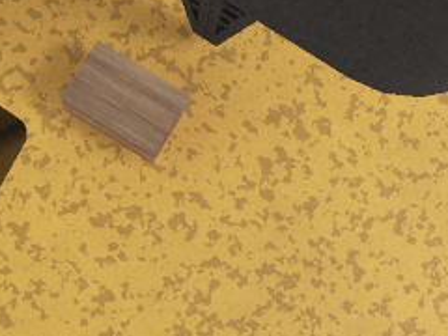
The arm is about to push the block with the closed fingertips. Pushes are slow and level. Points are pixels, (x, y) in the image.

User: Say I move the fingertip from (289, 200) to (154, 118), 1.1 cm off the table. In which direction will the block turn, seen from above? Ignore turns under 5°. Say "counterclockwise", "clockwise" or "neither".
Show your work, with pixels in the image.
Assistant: In the image, it goes mostly left.
The center of mass is at (125, 102).
The push's line passes through the center of mass.
Pushing left, through the center of mass, slides it with almost no turn.
Answer: neither
